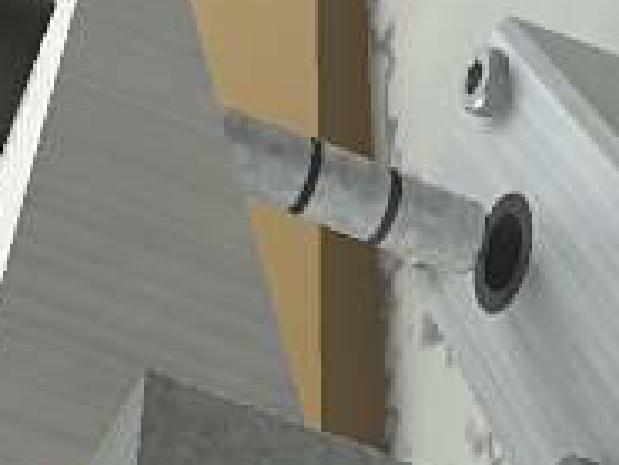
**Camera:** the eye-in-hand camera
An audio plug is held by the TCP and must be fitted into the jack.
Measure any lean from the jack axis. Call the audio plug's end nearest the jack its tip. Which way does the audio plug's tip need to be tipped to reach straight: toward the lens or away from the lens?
Away from the lens, by 2.6°.
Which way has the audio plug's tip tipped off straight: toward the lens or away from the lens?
Toward the lens, by 2.6°.
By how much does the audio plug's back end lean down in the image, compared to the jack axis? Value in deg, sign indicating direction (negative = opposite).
-2.0
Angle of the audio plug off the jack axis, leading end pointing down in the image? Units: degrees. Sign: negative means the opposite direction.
2.0
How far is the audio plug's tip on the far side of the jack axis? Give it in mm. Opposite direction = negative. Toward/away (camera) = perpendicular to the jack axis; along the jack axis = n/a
0.5
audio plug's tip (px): x=477, y=242
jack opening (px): x=502, y=252
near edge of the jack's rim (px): x=519, y=257
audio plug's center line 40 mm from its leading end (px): x=54, y=80
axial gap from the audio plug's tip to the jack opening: 2.3 mm
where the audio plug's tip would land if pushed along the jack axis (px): x=500, y=249
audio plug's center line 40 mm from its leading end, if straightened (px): x=52, y=98
